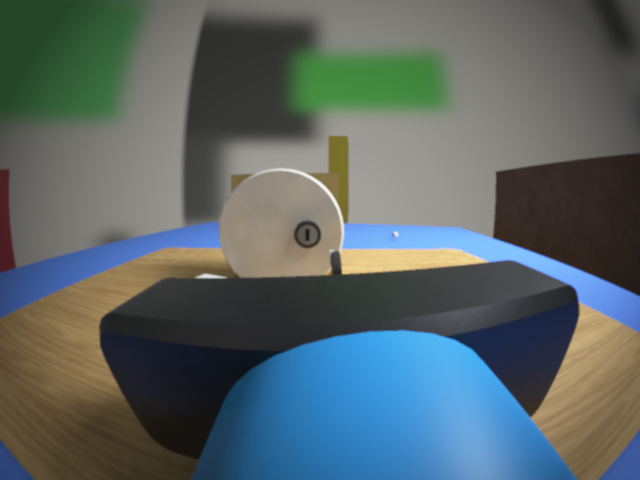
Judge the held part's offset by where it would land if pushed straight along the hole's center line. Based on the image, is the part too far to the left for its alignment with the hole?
No
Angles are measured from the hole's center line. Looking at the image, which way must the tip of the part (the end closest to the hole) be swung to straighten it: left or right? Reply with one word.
left
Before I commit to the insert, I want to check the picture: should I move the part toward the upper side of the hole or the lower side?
Move it toward the upper side in the picture.
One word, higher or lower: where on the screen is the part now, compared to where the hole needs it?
lower
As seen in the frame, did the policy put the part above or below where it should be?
Below
